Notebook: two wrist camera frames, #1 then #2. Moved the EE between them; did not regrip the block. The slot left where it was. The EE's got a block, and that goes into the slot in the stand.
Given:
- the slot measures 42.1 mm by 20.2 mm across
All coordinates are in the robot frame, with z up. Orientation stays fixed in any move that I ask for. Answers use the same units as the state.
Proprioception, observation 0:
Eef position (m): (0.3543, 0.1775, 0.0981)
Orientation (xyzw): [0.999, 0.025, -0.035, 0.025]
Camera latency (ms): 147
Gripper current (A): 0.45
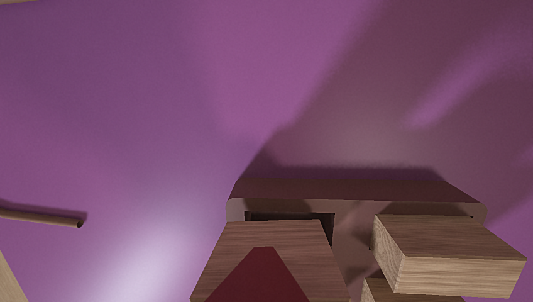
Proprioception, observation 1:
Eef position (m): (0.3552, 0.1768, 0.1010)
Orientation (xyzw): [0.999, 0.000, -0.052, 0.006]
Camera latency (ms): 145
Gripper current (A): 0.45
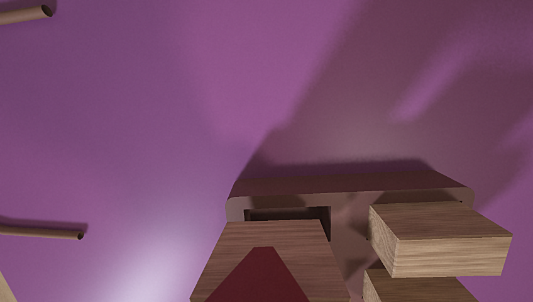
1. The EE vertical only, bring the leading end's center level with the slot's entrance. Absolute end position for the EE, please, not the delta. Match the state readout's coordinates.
(0.3552, 0.1768, 0.0915)
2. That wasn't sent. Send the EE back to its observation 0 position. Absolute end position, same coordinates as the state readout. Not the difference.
(0.3543, 0.1775, 0.0981)
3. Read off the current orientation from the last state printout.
[0.999, 0.000, -0.052, 0.006]
